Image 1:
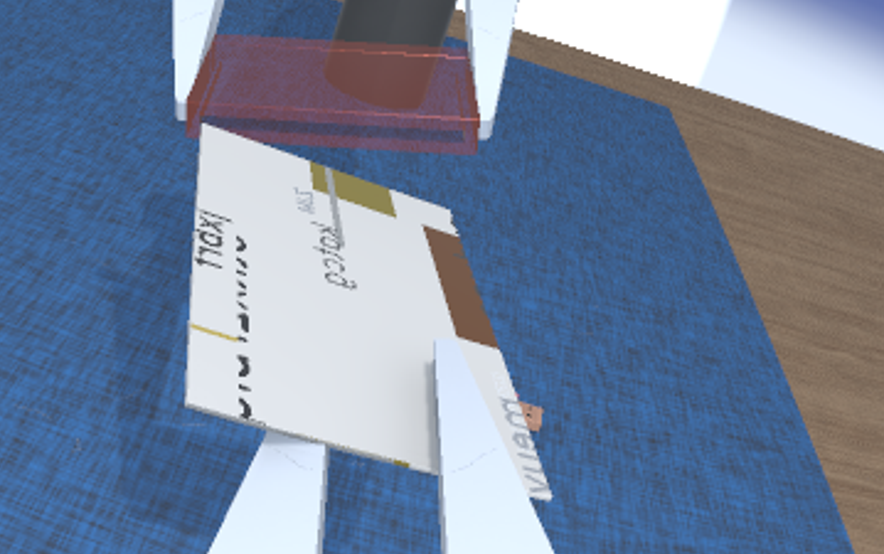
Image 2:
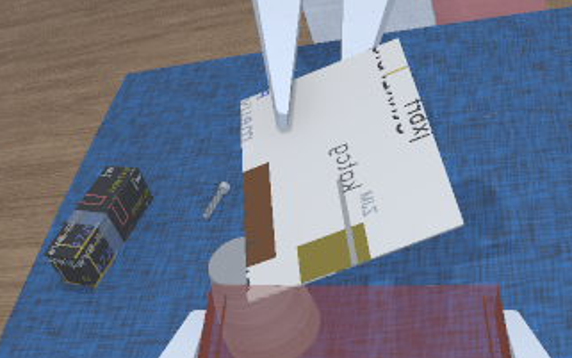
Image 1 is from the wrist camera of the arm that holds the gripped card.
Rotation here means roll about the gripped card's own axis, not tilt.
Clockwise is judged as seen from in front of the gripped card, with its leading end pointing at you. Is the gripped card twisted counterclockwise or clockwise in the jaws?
Counterclockwise
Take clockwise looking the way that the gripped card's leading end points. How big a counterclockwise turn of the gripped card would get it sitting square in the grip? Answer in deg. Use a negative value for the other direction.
+24
